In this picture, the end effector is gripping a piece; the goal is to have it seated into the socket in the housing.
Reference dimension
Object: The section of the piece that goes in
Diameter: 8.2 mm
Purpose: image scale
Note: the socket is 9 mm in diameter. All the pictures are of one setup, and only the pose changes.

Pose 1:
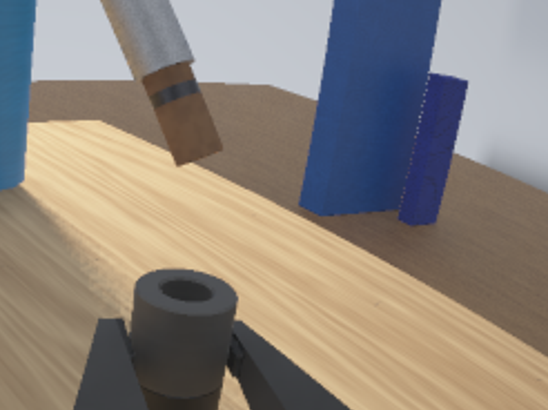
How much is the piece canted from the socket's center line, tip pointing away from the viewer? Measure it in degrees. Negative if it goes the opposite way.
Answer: -16
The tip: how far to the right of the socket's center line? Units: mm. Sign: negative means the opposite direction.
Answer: -0.4
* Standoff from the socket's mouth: 22.3 mm

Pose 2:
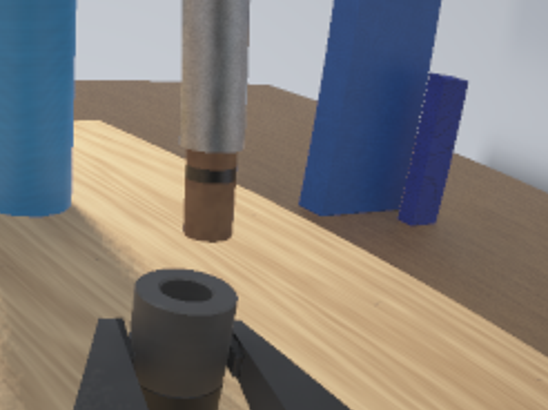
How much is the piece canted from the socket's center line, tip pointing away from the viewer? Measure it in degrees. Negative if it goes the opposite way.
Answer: -1
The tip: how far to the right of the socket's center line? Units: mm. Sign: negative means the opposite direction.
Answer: 2.2
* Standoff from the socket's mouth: 9.7 mm

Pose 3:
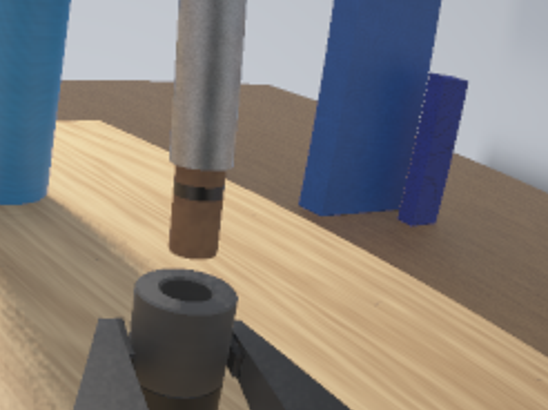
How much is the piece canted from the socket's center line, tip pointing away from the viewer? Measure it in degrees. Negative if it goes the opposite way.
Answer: -3
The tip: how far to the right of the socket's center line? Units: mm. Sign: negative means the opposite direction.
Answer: 0.2
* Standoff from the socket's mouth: 6.8 mm

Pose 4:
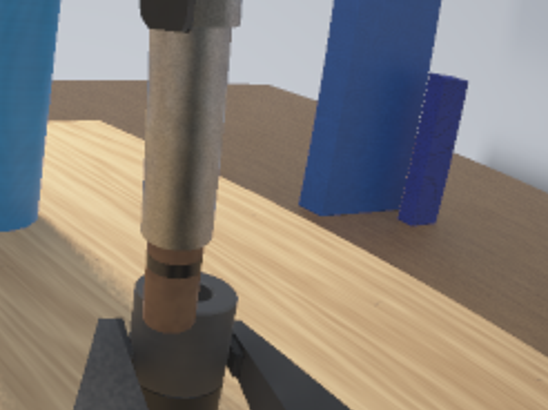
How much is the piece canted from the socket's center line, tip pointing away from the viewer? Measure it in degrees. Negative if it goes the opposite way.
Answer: 8
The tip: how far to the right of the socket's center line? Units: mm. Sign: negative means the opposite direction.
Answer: -2.3
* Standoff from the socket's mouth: 0.7 mm

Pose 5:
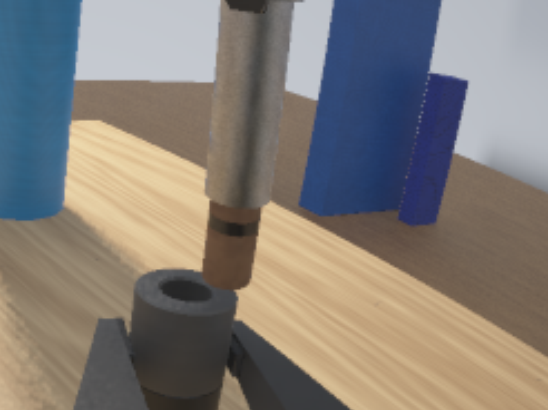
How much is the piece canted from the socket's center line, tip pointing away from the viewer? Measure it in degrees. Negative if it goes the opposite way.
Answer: 6
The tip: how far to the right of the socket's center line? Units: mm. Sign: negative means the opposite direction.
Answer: 6.2
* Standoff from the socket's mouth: 3.9 mm

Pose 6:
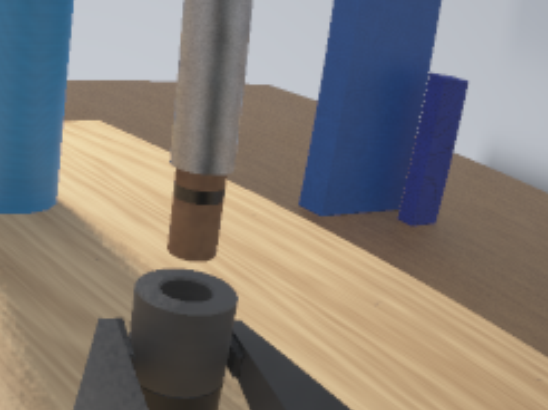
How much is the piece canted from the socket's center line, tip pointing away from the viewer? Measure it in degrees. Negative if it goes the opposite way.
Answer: 0
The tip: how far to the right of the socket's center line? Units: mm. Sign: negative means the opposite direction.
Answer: 0.0
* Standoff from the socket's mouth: 6.6 mm

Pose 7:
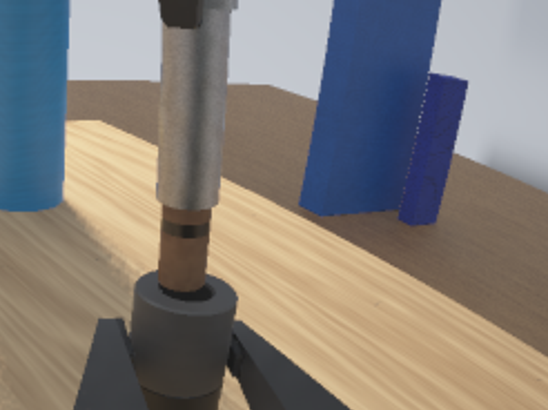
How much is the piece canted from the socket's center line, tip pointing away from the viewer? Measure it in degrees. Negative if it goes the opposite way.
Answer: 2
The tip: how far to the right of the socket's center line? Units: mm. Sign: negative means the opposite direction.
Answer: -1.1
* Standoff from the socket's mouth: 0.4 mm
